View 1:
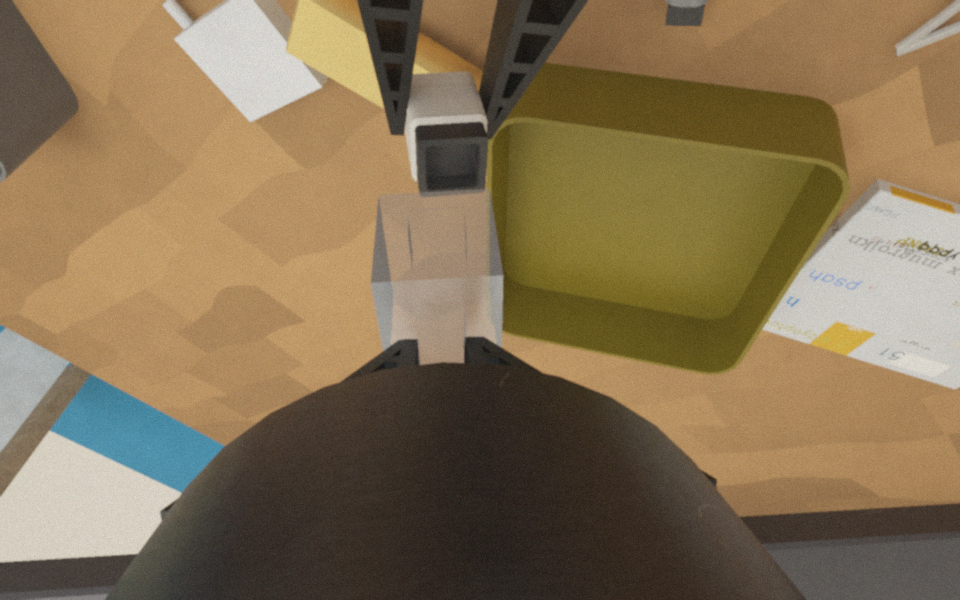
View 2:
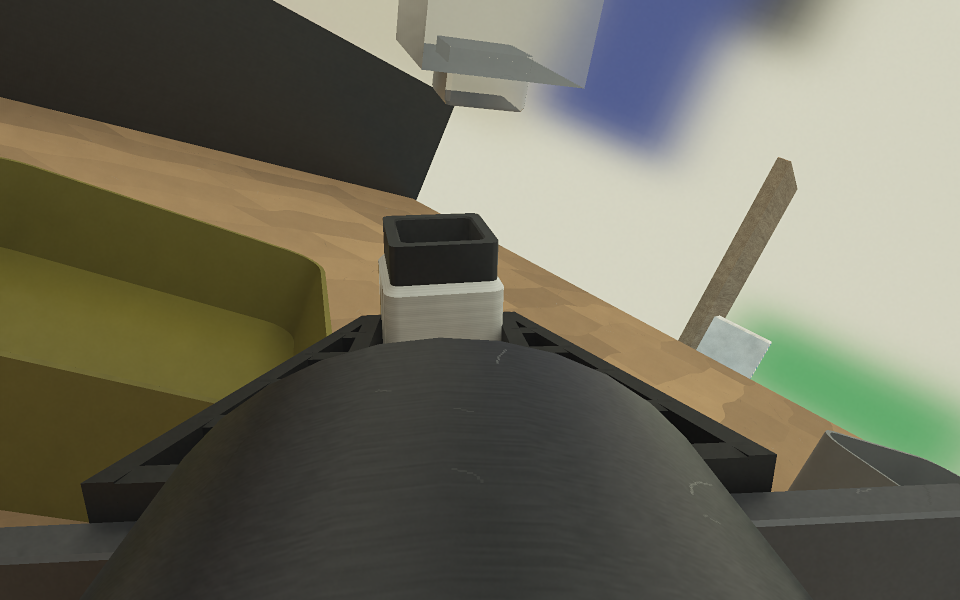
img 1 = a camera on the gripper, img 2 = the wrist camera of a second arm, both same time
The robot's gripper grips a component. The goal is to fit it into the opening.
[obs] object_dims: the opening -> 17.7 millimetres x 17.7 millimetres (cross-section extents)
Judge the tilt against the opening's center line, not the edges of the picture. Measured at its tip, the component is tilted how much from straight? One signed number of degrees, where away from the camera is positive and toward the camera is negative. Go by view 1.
+7°
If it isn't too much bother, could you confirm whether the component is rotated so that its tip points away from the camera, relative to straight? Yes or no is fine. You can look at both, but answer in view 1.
Yes
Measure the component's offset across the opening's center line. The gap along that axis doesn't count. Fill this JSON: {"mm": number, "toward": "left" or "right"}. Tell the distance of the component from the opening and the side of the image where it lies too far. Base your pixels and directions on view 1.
{"mm": 8.8, "toward": "left"}
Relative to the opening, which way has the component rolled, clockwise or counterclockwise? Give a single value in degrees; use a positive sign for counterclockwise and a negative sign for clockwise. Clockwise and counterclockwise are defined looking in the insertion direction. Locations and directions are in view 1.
2
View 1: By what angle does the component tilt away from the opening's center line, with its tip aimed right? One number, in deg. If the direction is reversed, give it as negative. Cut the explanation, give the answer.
5
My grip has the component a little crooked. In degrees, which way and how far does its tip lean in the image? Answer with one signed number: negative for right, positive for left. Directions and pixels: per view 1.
-5°
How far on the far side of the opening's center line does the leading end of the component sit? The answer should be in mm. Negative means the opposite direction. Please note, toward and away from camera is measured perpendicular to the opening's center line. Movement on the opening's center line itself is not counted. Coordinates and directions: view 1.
0.6
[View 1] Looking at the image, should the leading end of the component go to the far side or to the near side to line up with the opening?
near side
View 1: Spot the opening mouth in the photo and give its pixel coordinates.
[452, 168]
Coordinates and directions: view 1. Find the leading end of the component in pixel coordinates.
[437, 229]
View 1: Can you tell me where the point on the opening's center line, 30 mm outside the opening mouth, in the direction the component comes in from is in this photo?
[467, 229]
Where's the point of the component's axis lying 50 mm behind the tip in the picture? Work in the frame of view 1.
[442, 351]
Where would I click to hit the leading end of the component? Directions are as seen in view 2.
[476, 100]
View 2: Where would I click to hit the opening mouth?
[437, 228]
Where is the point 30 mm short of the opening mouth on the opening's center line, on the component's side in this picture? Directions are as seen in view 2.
[437, 85]
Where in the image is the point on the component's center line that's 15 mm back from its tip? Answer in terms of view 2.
[486, 22]
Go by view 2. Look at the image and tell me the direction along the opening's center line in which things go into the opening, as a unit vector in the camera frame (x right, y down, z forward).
[-0.02, 0.91, 0.40]
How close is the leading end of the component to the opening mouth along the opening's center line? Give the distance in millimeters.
27.0 mm
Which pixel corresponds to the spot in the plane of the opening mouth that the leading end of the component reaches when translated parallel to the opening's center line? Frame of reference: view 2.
[473, 224]
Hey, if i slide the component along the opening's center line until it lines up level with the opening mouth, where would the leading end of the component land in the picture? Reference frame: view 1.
[427, 174]
